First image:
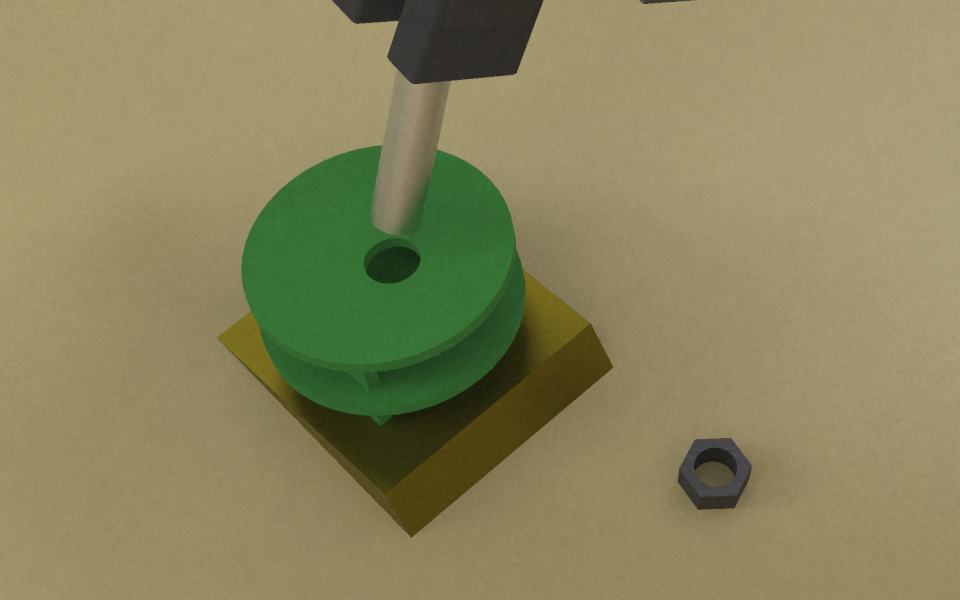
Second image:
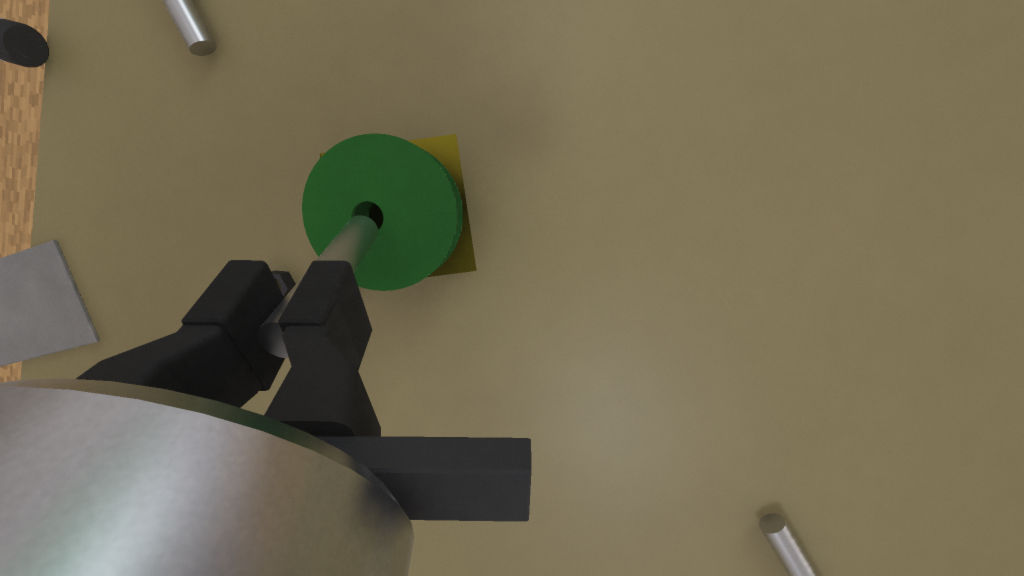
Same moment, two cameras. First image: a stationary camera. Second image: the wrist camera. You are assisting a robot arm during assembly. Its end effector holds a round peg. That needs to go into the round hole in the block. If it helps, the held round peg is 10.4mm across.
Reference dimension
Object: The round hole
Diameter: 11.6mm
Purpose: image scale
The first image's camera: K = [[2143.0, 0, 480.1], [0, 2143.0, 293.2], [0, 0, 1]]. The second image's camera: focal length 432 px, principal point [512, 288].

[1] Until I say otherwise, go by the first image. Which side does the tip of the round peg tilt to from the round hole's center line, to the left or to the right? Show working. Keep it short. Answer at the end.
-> Tip at [395, 218]
30 mm back along its center line: [419, 97]
If it were straight, that would be at [367, 118]
The difference has a component of 56.4 px to the right
At about 5.32 px/mm, that's 56.4 / 5.32 = 10.6 mm
Its tail end leans asin(10.6 / 30) = 21° that way, so its tip points to the left
So: Left

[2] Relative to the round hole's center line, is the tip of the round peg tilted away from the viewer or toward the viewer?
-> Toward

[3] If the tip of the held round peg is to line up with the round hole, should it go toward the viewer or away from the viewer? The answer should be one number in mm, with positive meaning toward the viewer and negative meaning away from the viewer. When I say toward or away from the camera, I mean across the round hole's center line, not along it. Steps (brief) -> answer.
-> The first image: tip at [395, 218], round hole at [392, 260]
The second image: tip at [362, 229], round hole at [367, 217]
Let g be the gap along the axis, d the offset away from the first image's camera, and s the offset to the right in the first image
s ≈ 3.1 mm
In the first image it looks 7.8 mm out along the axis: 0.63 g + 0.77 d = 7.8
In the second image it looks 2.0 mm out along the axis: 0.33 g - 0.86 d + 0.39 s = 2.0
Solving: g = 9.2 mm, d = 2.6 mm
So: 2.6

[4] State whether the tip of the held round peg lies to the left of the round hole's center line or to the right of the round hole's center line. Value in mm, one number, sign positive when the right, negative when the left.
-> 3.1
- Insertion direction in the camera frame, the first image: [0.15, 0.59, 0.79]
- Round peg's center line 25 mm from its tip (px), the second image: [336, 266]
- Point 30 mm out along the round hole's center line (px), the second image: [332, 220]
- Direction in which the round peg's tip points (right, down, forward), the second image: [0.03, -0.54, 0.84]
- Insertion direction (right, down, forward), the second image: [0.02, -0.19, 0.98]
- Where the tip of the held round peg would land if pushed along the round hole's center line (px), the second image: [372, 228]
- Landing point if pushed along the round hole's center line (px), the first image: [403, 246]
